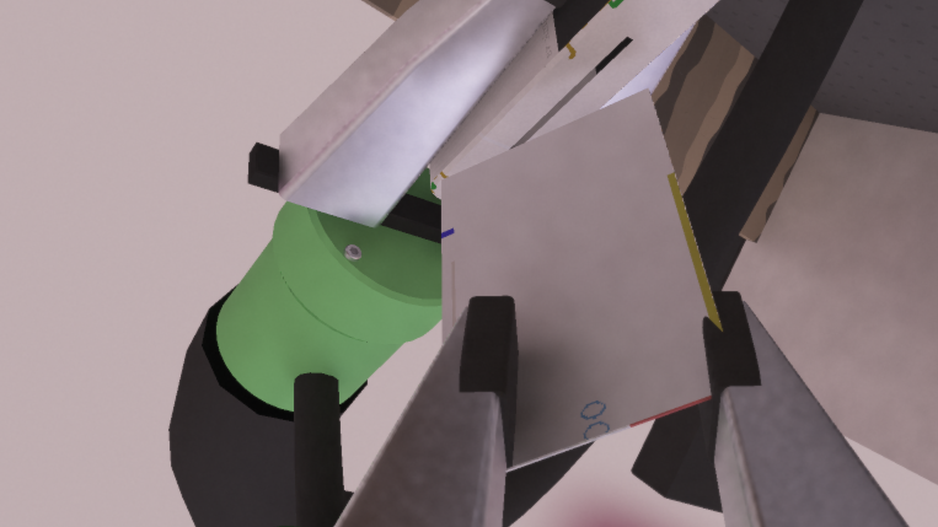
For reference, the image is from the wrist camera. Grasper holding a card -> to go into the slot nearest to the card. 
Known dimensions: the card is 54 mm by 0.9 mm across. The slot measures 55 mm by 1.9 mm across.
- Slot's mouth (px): [554, 110]
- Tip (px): [542, 136]
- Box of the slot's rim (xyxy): [487, 37, 632, 172]
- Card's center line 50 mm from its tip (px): [564, 287]
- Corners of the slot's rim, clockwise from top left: [487, 169], [625, 37], [632, 41], [494, 172]
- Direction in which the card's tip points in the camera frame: [-0.12, -0.71, 0.69]
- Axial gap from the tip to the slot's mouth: 9.2 mm
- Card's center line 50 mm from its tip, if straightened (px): [566, 323]
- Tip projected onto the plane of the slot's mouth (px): [538, 106]
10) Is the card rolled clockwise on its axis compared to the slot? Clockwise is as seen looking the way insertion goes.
Yes
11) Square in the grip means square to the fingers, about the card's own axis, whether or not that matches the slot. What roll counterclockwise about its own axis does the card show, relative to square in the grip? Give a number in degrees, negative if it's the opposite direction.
23
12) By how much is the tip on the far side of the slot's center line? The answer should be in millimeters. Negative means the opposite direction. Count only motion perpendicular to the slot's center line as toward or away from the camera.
-2.1
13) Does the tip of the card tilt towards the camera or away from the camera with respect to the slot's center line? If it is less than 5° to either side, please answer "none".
Away
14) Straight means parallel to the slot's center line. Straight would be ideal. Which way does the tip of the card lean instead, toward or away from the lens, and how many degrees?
Away from the lens, 14°
